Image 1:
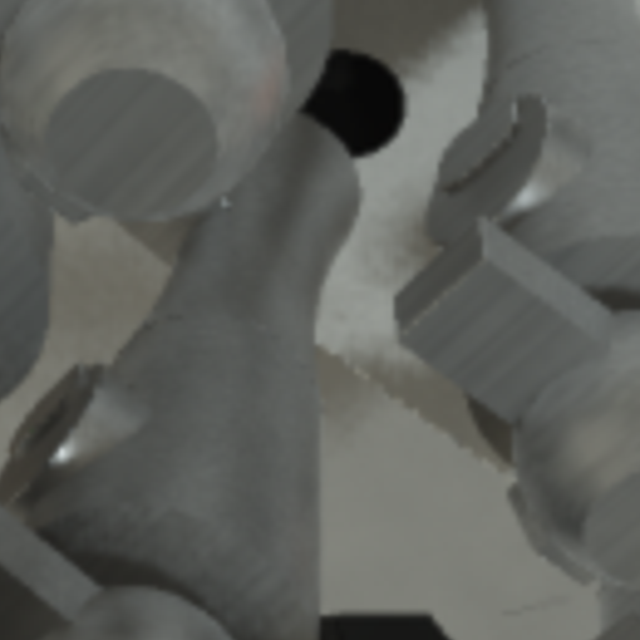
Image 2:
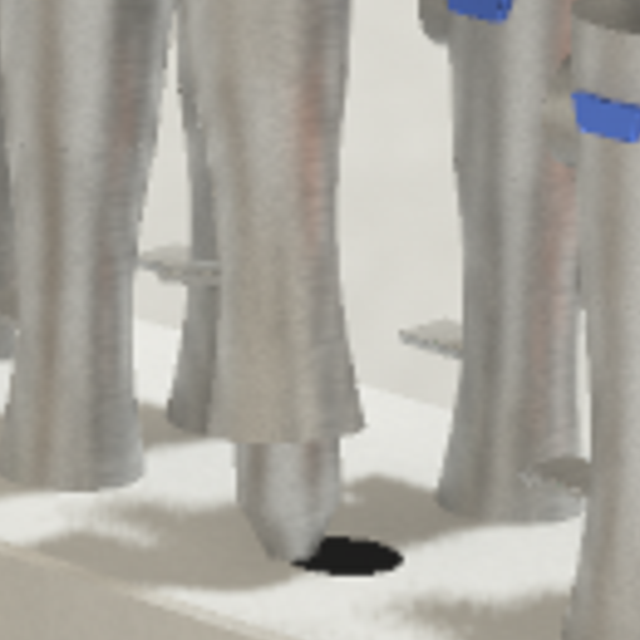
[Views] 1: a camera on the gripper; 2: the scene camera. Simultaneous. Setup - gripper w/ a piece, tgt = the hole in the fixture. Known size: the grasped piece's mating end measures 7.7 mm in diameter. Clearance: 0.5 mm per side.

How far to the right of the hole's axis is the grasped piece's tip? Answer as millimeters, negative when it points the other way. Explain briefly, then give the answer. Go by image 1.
Tip at [286, 132], hole at [342, 105]
Gap along the axis ≈ 0.5 mm
Pushed straight in, it lands at [286, 128]
Its miss has a component of 54.9 px to the left
Scale that way ≈ 14.7 px/mm
Offset = 54.9 / 14.7 = 3.7 mm
So: -3.7

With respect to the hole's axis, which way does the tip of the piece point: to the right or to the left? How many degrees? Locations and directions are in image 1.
5° right

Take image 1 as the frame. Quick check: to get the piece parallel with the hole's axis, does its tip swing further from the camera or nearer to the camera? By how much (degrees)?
8° nearer

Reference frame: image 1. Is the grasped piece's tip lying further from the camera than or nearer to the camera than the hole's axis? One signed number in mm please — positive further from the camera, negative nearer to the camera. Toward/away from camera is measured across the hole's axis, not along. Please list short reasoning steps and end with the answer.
Image 1: tip at [286, 132], hole at [342, 105]
Image 2: tip at [292, 555], hole at [343, 556]
Let g be the gap along the axis, d the offset away from image 1's camera, and s the offset to the right in image 1
s ≈ -3.7 mm
In image 1 it looks 1.8 mm out along the axis: 0.52 g + 0.85 d + 0.02 s = 1.8
In image 2 it looks -0.1 mm out along the axis: 0.95 g - 0.32 d = -0.1
Solving: g = 0.5 mm, d = 1.9 mm
So: 1.9
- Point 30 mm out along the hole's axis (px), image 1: [344, 395]
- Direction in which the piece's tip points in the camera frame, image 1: [0.17, -0.28, 0.94]
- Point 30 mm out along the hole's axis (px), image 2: [362, 159]
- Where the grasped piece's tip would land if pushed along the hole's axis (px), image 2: [291, 562]
